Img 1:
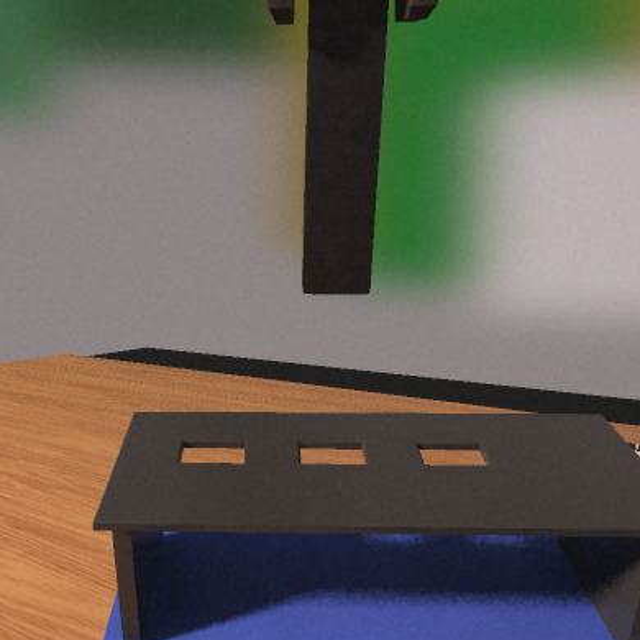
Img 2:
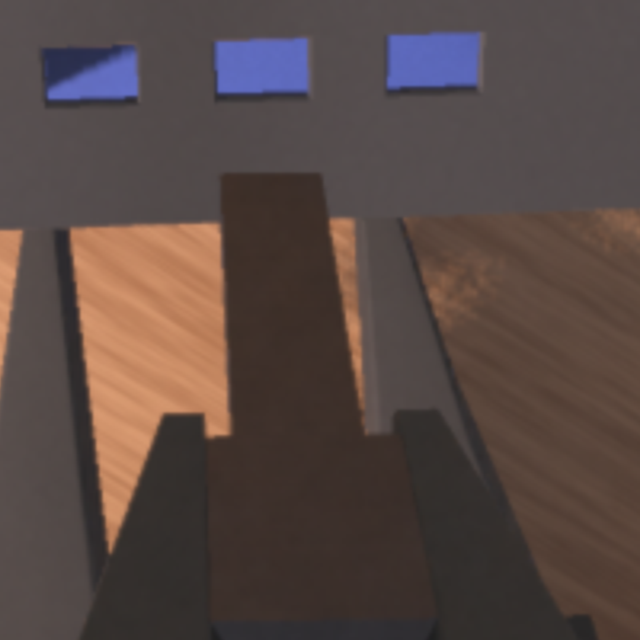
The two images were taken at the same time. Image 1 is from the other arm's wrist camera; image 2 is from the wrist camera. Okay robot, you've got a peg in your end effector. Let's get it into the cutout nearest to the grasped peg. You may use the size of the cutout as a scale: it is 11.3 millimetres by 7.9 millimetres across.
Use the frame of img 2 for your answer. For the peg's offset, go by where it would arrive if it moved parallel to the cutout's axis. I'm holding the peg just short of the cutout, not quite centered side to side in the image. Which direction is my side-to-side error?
Leftward.
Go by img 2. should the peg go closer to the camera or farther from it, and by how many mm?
farther from the camera, 1 mm
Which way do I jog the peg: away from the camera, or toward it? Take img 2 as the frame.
away
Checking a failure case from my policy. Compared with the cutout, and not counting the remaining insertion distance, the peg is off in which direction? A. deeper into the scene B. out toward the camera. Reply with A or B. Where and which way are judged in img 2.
B
